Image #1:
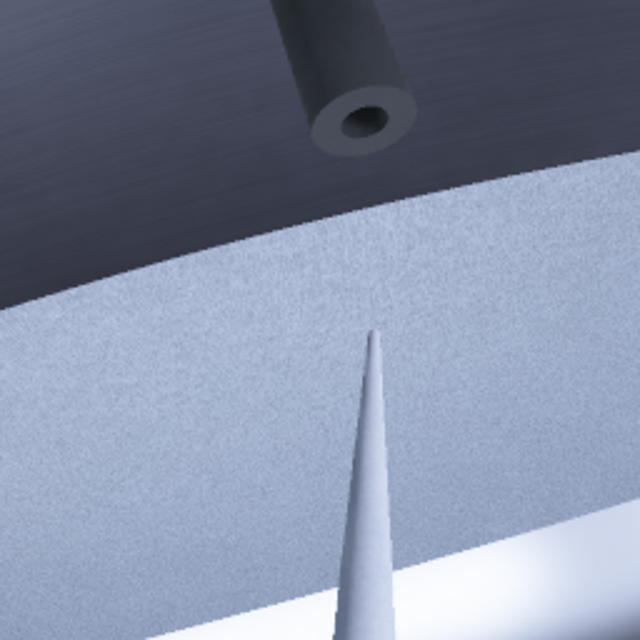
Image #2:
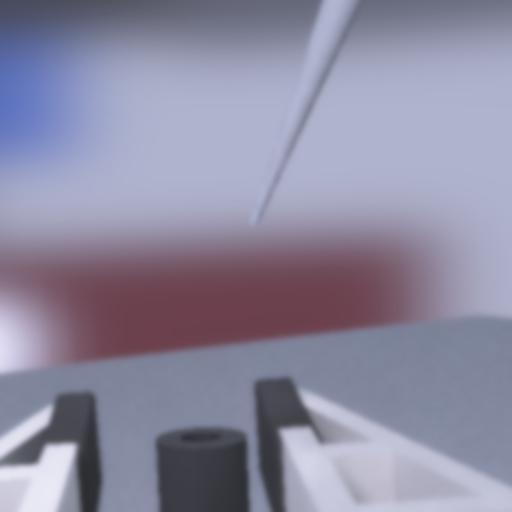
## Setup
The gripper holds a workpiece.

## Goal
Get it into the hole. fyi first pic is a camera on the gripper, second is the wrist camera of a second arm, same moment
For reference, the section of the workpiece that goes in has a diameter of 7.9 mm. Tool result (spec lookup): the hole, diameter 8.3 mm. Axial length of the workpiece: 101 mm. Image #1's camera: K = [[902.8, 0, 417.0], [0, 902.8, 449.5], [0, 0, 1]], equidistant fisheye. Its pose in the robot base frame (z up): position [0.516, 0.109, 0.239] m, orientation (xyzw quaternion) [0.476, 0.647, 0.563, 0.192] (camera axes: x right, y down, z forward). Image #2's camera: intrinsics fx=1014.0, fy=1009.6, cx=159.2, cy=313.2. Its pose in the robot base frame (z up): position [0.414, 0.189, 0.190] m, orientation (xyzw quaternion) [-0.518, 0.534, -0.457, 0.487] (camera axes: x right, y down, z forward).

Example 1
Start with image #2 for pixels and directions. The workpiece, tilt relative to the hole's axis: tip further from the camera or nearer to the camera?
further
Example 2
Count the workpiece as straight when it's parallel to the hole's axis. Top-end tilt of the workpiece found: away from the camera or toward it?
The top end is tilted 8° toward the camera.
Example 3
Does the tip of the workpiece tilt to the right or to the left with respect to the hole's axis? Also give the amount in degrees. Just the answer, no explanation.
left, 23°
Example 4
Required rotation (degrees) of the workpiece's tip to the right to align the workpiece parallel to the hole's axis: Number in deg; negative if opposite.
23
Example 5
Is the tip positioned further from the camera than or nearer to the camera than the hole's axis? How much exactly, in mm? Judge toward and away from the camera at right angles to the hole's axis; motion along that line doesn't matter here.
nearer, 0.7 mm
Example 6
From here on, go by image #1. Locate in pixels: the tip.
[374, 333]
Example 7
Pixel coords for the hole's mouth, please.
[364, 122]
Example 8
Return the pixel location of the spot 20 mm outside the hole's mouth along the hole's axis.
[397, 216]
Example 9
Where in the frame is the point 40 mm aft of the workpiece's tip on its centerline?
[365, 591]
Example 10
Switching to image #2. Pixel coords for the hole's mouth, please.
[201, 437]
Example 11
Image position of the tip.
[253, 224]
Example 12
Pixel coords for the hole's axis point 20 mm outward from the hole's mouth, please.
[196, 337]
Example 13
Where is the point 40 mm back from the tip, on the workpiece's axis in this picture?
[333, 22]
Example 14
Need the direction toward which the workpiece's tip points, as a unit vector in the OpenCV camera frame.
[-0.35, 0.90, 0.25]
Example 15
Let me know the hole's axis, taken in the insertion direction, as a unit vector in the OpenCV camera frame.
[0.05, 0.99, 0.11]
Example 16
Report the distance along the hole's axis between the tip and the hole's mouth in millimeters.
41.8 mm
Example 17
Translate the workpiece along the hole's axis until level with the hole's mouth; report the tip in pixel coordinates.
[261, 436]
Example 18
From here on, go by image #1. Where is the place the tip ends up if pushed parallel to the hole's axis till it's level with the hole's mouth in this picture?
[304, 110]
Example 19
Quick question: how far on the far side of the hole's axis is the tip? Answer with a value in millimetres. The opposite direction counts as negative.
-8.0
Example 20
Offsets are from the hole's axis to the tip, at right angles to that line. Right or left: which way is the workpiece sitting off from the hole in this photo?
left
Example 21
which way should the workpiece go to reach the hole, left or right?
right
